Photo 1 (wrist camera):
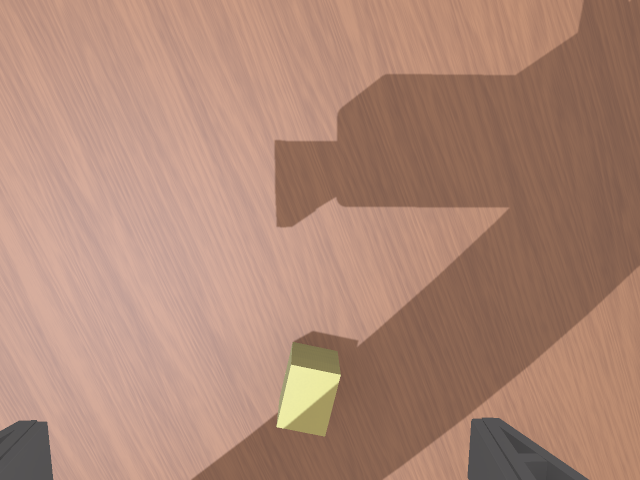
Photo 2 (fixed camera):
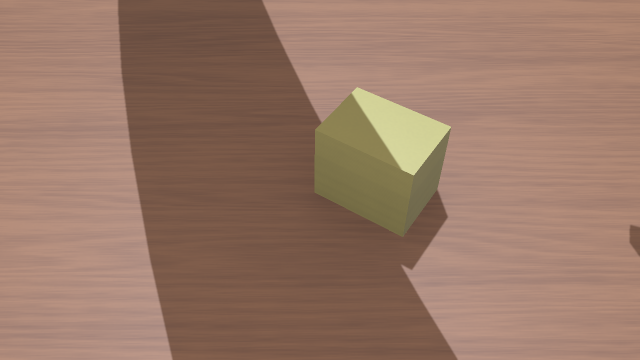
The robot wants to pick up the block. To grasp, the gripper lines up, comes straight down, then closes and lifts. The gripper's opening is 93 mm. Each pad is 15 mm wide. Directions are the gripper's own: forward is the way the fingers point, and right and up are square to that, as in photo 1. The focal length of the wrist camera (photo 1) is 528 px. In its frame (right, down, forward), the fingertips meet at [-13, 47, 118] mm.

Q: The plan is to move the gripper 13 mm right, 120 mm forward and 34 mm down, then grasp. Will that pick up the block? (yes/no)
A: yes

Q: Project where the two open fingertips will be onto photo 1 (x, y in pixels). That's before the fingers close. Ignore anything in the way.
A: [211, 364] and [413, 363]

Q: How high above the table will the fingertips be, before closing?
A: 14 mm
